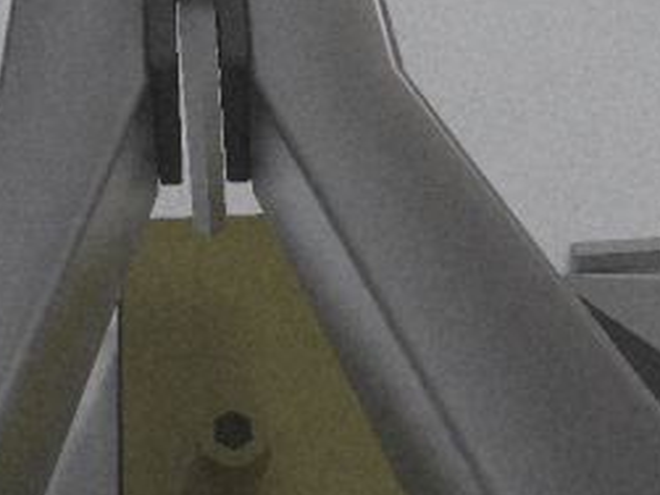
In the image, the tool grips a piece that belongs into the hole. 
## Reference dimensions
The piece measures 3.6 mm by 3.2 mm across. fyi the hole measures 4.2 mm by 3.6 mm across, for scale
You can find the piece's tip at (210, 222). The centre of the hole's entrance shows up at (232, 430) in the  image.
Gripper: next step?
Move the piece 1 mm right and 11 mm to the near side. Then push it straight in.
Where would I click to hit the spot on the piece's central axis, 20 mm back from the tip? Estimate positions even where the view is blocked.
(201, 89)
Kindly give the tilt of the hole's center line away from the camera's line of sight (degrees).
28
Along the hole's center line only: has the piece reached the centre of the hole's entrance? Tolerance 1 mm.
no
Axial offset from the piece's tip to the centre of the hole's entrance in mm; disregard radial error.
18 mm
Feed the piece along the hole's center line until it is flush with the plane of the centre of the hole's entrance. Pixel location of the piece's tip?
(215, 324)
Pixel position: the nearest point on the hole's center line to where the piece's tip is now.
(227, 329)
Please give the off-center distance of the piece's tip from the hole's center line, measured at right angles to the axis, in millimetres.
11
